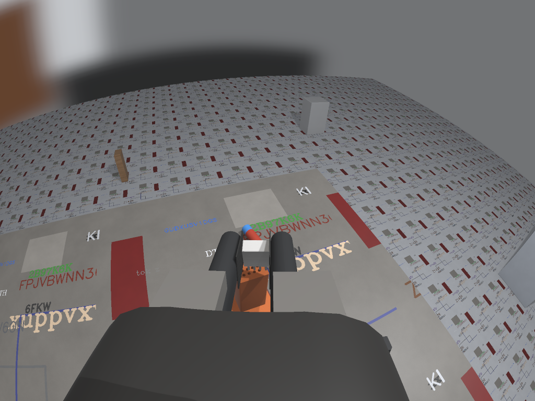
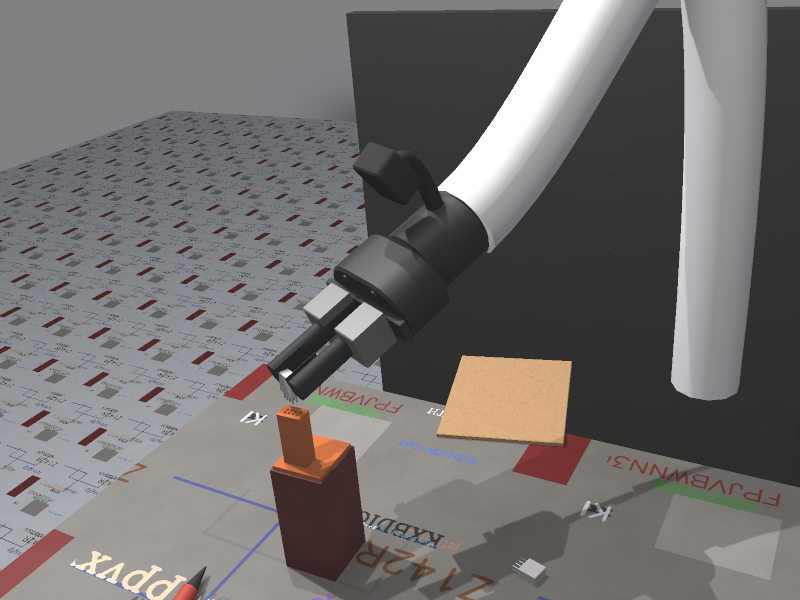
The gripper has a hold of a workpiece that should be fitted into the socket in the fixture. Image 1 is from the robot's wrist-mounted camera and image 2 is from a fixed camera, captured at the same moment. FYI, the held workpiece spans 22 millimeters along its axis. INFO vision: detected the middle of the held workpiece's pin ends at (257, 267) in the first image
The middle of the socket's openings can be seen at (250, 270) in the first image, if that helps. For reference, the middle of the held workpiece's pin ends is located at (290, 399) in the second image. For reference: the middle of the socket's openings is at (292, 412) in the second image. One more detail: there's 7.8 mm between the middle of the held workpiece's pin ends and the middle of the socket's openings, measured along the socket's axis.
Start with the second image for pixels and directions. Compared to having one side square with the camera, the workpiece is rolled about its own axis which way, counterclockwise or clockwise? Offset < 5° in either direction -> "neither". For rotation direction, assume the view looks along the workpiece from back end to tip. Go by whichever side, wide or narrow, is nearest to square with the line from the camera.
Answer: counterclockwise
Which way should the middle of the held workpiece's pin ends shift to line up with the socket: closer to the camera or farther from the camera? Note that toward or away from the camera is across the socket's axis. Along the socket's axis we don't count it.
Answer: closer
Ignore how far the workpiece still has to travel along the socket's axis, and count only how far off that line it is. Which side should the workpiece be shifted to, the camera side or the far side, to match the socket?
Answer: The camera side, 5 mm.
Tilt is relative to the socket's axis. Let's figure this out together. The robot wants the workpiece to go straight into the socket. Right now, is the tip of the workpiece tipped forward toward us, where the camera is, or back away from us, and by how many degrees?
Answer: Back away from us, 2.7 degrees.
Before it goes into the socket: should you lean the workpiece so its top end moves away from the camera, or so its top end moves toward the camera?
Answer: away
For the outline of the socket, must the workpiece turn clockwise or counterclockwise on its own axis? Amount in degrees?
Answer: 24.2° counterclockwise
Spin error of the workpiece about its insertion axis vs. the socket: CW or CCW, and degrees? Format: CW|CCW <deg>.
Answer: CW 24.2
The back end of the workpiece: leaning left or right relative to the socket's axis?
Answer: right
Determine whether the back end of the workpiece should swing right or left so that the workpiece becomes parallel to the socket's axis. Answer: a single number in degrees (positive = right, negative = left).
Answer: -3.5
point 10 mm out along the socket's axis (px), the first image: (250, 261)
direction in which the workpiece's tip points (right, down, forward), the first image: [0.01, 0.74, 0.68]
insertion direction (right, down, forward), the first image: [-0.06, 0.75, 0.65]
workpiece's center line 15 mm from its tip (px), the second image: (289, 382)
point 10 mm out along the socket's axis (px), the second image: (290, 400)
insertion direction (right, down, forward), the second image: [0.08, 0.89, 0.44]
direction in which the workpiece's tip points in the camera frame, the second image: [0.01, 0.88, 0.47]
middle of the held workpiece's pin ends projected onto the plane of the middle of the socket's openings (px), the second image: (292, 408)
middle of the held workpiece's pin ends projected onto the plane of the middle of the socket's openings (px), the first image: (257, 273)
